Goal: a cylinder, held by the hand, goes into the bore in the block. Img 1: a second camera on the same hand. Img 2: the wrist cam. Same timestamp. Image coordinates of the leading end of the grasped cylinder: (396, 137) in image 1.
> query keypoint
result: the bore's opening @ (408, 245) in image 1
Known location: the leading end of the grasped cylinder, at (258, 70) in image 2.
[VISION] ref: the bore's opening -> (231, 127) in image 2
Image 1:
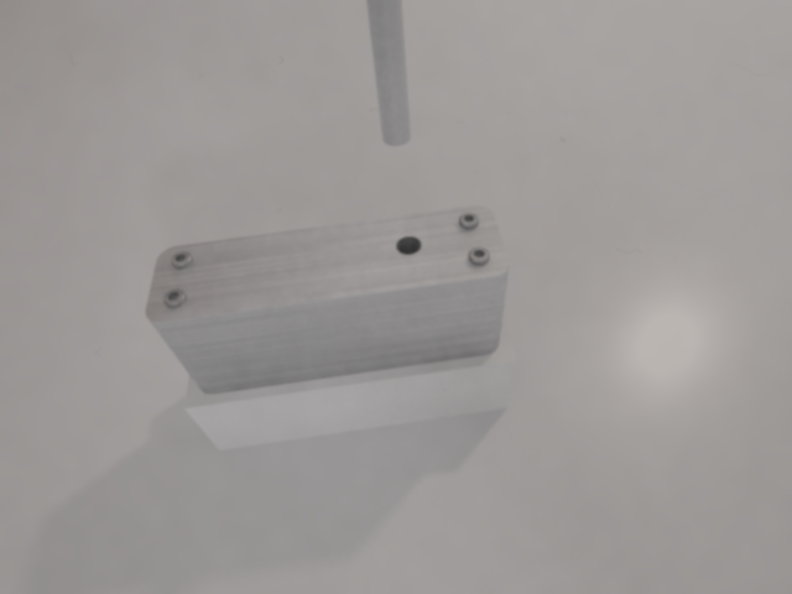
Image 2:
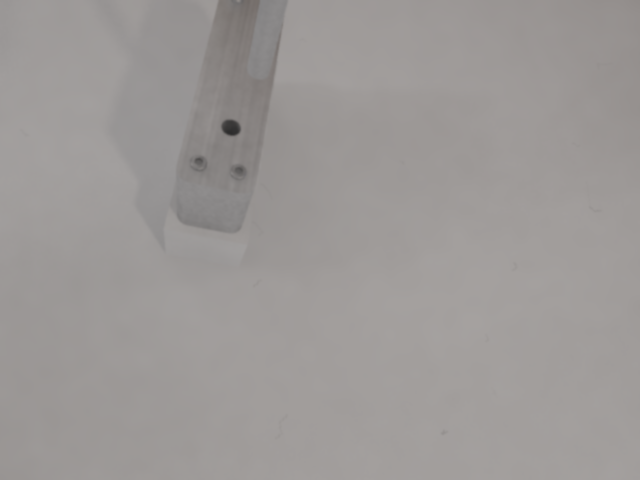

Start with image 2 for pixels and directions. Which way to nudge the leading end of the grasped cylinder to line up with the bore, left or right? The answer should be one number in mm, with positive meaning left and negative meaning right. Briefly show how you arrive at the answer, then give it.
Tip at (258, 70), bore at (231, 127)
Gap along the axis ≈ 22.6 mm
Pushed straight in, it lands at (244, 130)
Its miss has a component of 13.5 px right
Scale that way ≈ 3.96 px/mm
Offset = 13.5 / 3.96 = 3.4 mm
Answer: 3.4

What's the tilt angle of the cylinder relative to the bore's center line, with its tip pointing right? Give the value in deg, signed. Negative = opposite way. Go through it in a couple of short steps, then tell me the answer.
Tip at (258, 70)
10 mm back along its center line: (266, 34)
If it were straight, that would be at (266, 35)
The difference has a component of 0.0 px right
At about 5.27 px/mm, that's 0.0 / 5.27 = 0.0 mm
Its upper end leans asin(0.0 / 10) = 0° that way
Answer: 0

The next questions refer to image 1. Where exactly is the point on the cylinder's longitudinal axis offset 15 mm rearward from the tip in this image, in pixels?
(388, 50)

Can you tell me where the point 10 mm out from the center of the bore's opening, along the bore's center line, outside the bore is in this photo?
(405, 207)

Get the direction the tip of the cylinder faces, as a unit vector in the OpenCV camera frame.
[0.07, 0.62, 0.78]

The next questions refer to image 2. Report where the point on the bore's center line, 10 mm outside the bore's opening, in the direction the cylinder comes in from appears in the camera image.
(235, 103)

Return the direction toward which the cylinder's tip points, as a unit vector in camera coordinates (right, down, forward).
[-0.30, 0.35, 0.89]

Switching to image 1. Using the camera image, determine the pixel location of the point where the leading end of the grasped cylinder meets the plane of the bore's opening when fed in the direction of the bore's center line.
(405, 233)
